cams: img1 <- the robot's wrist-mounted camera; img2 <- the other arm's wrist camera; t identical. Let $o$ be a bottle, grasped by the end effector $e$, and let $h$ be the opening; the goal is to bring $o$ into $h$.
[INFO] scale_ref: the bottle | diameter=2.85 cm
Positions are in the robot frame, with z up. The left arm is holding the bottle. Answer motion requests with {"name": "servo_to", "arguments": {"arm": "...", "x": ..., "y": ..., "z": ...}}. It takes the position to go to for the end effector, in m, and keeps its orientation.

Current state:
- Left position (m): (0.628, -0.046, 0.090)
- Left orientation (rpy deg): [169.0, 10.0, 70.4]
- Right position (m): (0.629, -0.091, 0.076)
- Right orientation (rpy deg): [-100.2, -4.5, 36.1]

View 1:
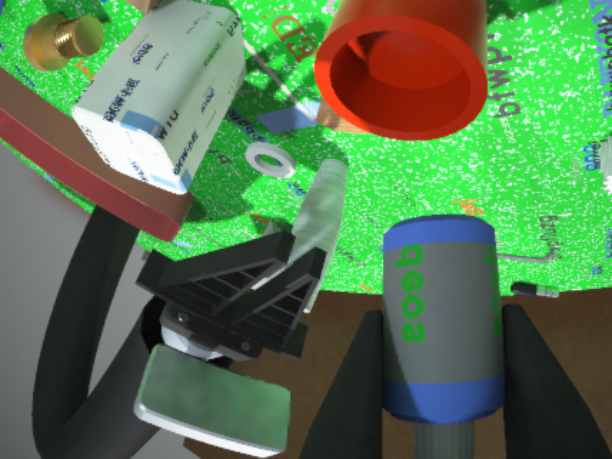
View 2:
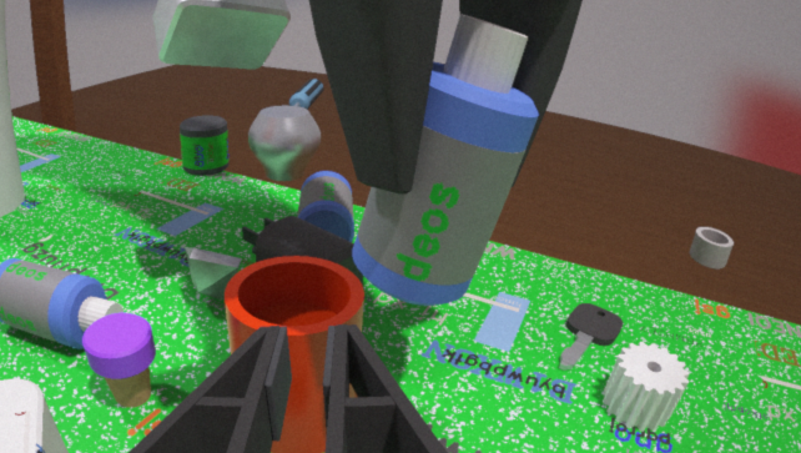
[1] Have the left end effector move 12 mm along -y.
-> {"name": "servo_to", "arguments": {"arm": "left", "x": 0.628, "y": -0.058, "z": 0.090}}
